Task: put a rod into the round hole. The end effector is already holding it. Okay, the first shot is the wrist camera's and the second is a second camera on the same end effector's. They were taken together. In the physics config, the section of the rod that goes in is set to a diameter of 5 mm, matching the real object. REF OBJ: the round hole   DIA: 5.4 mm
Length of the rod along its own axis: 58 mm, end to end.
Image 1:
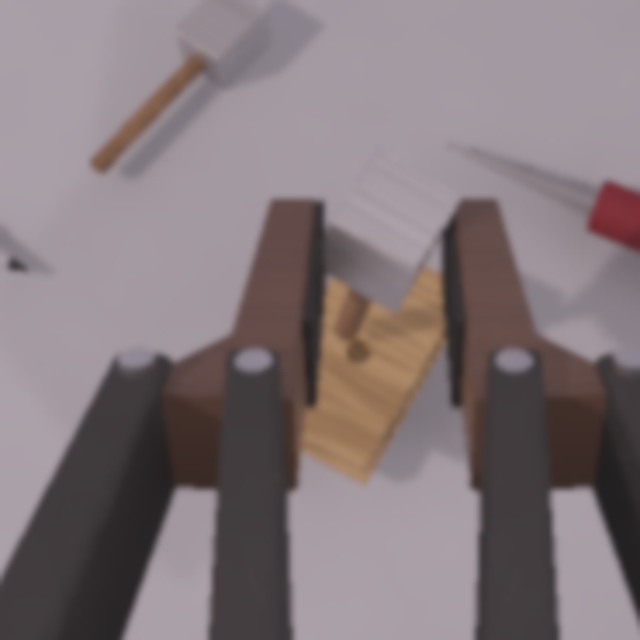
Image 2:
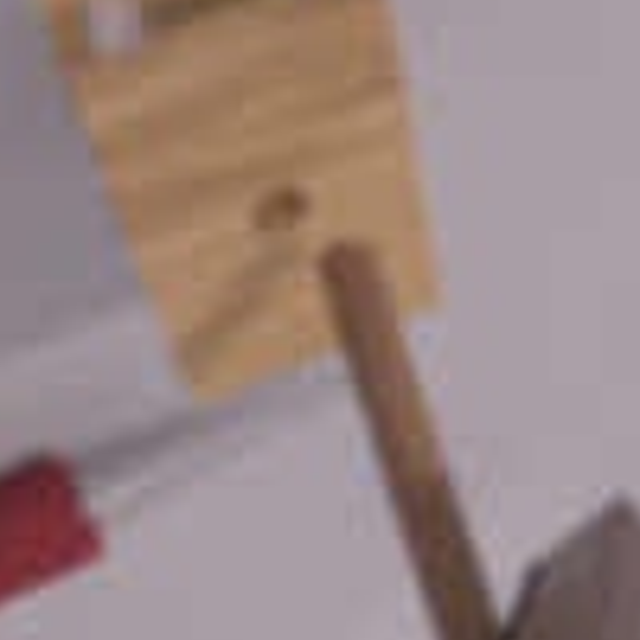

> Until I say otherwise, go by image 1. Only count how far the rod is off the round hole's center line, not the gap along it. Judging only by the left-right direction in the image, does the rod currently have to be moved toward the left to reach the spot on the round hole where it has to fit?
No
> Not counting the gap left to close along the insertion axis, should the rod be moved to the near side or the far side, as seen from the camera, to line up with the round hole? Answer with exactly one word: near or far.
near
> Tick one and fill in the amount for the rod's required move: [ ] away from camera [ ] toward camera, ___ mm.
Toward camera, 2.8 mm
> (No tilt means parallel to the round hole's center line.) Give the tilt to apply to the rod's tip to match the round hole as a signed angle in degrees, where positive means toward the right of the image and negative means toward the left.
+9.5°
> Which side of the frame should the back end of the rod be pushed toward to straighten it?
Left
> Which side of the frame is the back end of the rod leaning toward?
Right
